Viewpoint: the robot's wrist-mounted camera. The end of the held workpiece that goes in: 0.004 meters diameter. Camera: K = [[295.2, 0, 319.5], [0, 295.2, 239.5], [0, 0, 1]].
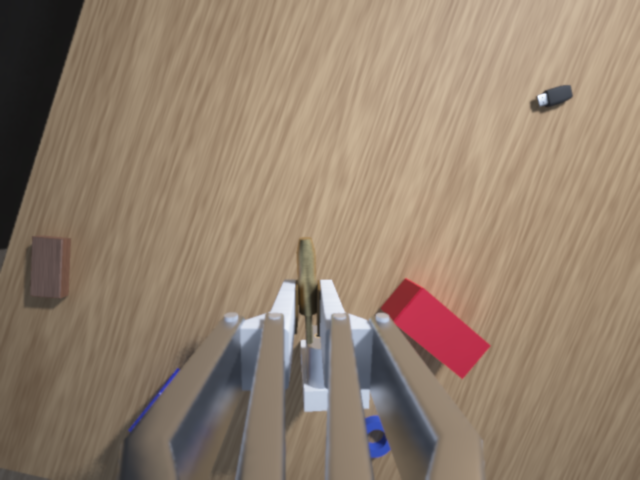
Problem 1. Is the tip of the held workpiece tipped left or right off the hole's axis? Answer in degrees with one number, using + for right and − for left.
2
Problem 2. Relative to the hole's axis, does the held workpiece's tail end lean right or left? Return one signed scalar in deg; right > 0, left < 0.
-2
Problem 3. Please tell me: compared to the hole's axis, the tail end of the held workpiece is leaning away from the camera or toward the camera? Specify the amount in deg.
Toward, 8 deg
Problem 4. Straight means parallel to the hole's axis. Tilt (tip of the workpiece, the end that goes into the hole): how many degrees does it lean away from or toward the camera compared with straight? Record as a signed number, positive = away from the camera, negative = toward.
8°
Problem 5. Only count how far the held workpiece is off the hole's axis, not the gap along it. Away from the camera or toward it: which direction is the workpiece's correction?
Away from the camera.
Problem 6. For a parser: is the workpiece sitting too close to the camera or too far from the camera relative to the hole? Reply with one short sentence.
It is too close to the camera.
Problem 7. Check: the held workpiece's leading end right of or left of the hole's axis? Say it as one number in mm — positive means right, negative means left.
-5.6
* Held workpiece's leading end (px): (309, 342)
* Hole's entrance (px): (319, 335)
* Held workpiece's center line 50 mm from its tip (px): (305, 251)
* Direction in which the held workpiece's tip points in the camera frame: [0.03, 0.97, 0.23]
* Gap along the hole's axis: 2.2 mm
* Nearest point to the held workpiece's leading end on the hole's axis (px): (319, 331)
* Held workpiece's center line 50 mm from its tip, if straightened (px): (310, 249)
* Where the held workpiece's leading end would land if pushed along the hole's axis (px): (309, 346)
